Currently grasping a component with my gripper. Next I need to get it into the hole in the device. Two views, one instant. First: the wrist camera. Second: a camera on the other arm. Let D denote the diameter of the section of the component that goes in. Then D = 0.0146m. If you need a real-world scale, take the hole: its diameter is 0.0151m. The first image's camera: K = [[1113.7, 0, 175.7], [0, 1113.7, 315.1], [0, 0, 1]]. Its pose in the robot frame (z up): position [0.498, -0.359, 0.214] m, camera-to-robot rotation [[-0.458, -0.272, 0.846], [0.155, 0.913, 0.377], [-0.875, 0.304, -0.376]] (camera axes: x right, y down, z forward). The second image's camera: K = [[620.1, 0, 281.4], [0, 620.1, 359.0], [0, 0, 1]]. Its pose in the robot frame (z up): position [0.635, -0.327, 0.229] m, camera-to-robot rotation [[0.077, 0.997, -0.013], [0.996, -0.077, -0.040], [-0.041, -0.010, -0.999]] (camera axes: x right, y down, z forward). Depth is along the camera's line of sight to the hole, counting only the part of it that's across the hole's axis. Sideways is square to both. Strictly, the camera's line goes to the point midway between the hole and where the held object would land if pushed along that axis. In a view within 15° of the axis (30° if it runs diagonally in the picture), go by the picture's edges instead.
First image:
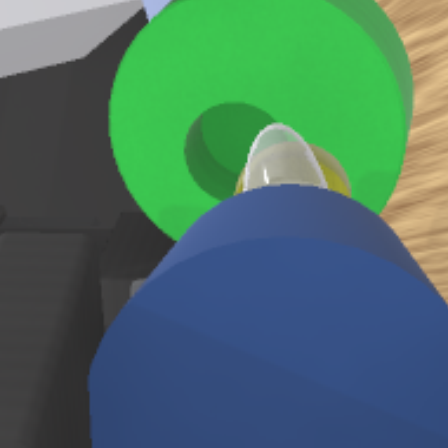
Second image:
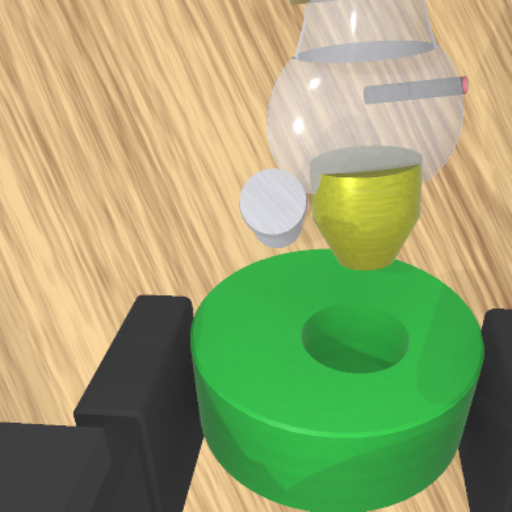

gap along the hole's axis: 7 mm
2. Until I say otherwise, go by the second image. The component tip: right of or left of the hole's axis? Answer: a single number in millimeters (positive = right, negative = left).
0
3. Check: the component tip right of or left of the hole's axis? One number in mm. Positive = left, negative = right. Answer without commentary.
0
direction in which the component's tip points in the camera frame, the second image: [0.08, 0.83, 0.55]
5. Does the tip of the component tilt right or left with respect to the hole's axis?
right
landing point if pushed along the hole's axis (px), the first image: [301, 163]
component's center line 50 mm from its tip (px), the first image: [287, 342]
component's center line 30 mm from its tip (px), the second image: [364, 19]
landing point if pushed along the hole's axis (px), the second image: [362, 298]
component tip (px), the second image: [366, 258]
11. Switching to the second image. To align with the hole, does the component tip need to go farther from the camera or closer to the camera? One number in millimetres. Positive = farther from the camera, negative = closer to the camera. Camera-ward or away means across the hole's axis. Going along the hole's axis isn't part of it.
-9
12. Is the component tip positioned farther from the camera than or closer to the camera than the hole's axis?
farther
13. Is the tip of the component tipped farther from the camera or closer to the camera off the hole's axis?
closer
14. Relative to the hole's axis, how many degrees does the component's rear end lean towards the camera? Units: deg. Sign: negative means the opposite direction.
-8
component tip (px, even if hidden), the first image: [293, 182]
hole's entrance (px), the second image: [355, 336]
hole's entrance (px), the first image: [237, 154]
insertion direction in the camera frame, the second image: [0.00, 0.74, 0.67]
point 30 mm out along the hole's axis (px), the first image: [185, 246]
